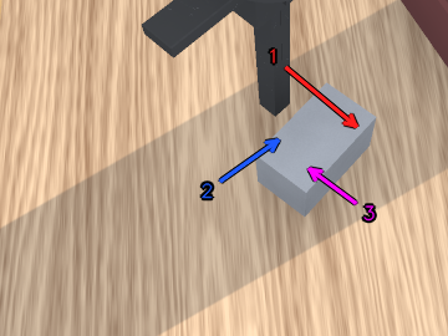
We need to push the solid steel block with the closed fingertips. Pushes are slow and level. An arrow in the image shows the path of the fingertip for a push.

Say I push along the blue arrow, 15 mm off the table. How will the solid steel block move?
It slides along with almost no turn.
